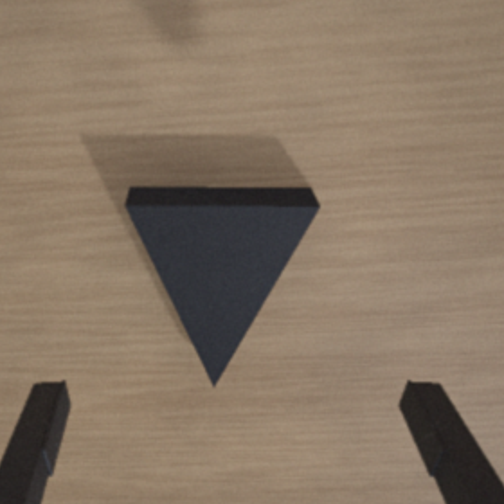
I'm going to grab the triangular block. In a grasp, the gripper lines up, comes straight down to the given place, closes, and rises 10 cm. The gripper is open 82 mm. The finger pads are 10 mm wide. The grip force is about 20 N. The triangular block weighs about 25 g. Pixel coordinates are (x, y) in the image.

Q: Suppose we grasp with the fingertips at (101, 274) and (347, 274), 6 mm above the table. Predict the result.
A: It's held firmly, and lifts cleanly.
